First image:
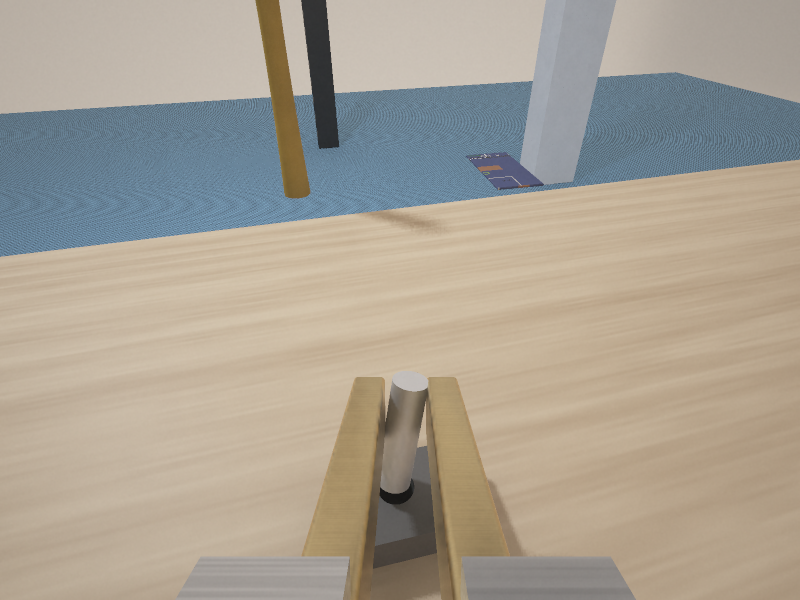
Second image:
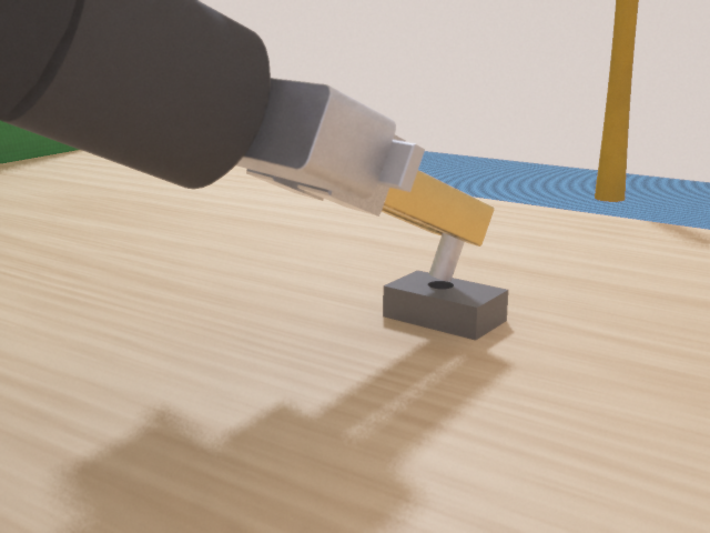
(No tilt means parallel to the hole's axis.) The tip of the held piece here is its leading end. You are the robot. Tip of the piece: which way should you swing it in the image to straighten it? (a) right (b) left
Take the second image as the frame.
a

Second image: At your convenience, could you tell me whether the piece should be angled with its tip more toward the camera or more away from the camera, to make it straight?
Away

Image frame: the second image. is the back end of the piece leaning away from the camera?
yes

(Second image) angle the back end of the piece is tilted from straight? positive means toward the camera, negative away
-6°
